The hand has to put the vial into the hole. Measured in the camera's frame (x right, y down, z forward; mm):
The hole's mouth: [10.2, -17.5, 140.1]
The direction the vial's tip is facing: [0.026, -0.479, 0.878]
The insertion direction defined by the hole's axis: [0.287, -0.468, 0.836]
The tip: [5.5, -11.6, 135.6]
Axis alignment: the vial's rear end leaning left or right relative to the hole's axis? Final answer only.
Right

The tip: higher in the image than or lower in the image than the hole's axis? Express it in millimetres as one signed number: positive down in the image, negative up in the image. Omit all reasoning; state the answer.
3

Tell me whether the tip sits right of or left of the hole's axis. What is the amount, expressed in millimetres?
3 mm left
